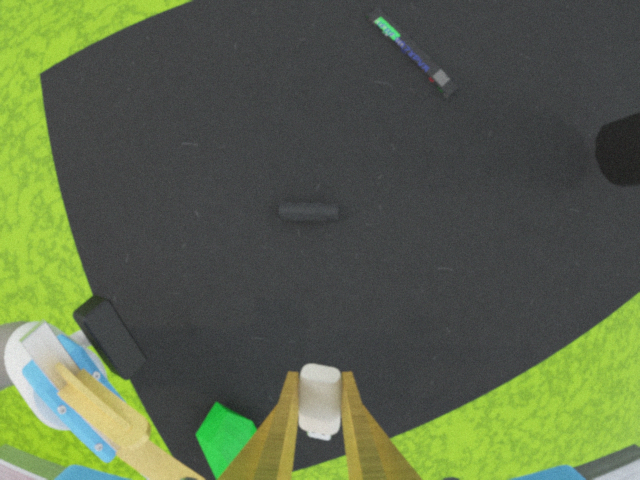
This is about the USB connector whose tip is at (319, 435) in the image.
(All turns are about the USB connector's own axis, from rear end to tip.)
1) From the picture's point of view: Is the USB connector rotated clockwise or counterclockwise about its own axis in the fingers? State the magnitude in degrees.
clockwise, 14°

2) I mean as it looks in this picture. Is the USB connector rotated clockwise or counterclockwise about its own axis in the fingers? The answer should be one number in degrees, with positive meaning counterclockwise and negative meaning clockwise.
-14
